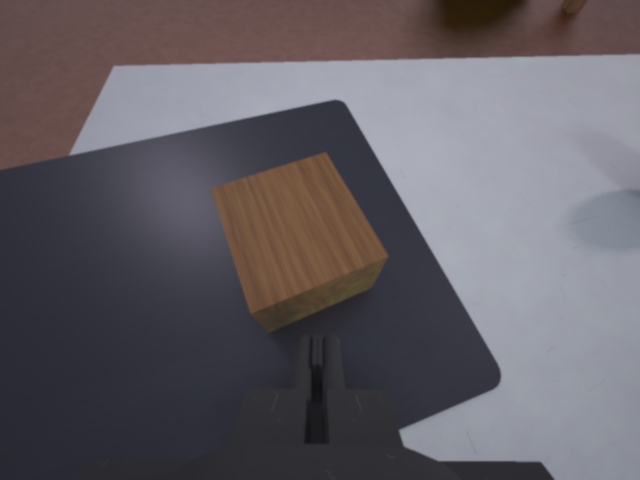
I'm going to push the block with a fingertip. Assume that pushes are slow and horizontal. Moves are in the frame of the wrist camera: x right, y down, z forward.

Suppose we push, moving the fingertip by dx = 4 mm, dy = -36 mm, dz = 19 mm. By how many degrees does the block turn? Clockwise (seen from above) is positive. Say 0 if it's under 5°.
-11
